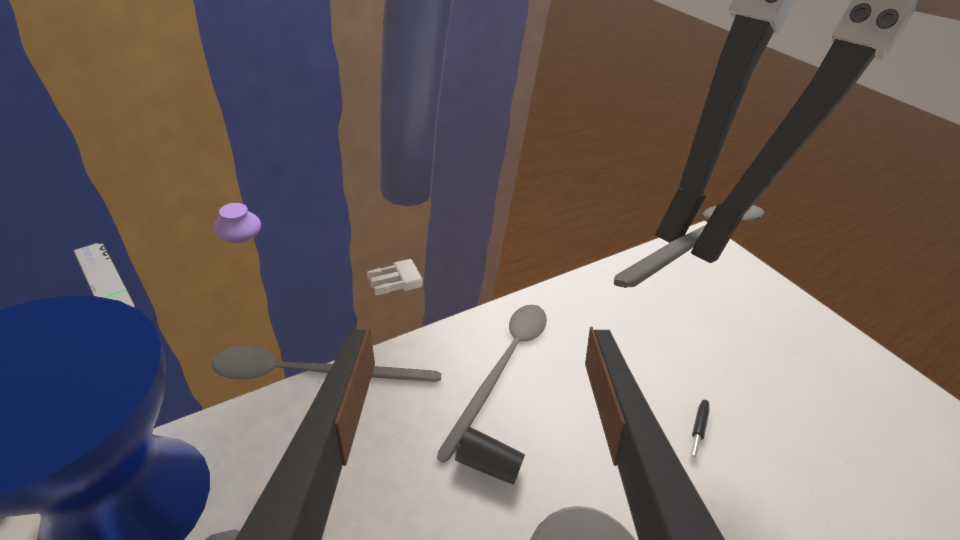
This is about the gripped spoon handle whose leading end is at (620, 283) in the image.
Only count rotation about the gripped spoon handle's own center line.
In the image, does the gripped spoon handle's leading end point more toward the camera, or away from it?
Toward

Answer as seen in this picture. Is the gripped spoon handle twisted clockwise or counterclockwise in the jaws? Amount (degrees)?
Counterclockwise, 21°
